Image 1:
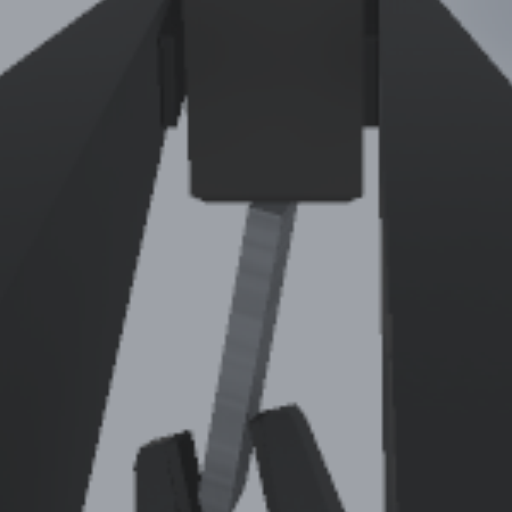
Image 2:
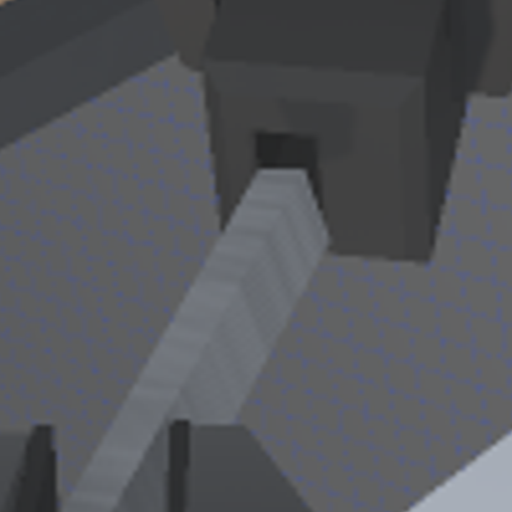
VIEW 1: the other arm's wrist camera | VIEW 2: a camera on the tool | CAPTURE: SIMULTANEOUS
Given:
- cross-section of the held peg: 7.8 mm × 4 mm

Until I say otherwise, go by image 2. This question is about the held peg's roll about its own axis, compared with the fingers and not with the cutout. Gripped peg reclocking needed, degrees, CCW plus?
-17°
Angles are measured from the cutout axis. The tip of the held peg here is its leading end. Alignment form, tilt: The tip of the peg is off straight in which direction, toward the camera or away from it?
The tip is off straight by 4° toward the camera.
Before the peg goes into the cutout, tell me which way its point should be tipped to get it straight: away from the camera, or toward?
Away
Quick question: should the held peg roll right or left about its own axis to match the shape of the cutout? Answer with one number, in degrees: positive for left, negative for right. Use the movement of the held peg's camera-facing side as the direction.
-13
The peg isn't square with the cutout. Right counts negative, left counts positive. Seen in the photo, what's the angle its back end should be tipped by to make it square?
-10°
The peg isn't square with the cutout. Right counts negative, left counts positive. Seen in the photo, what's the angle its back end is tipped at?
10°
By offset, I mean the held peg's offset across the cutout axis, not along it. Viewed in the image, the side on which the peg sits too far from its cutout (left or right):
Right
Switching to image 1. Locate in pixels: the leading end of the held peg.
[275, 196]
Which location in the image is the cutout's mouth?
[262, 167]
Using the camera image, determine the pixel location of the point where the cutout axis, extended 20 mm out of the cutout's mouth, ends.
[265, 323]
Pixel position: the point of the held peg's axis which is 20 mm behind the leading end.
[248, 347]
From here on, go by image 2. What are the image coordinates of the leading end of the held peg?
[295, 204]
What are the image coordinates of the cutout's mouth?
[287, 176]
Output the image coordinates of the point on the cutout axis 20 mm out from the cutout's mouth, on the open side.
[233, 352]
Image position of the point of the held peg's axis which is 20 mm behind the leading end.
[198, 379]
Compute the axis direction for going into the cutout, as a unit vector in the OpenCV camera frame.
[0.23, -0.71, 0.66]
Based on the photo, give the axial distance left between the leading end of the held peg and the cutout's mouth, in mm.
3
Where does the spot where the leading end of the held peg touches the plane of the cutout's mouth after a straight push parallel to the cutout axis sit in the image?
[303, 175]
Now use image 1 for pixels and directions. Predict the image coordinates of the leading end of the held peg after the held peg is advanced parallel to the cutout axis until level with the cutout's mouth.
[274, 168]
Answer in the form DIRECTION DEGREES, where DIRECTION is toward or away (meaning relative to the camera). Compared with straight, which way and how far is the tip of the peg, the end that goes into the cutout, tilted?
toward 2
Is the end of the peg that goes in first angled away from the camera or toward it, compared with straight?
toward
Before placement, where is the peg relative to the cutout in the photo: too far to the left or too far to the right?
It's too far to the right.
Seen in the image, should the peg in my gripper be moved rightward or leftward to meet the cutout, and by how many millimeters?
Leftward, 1 mm
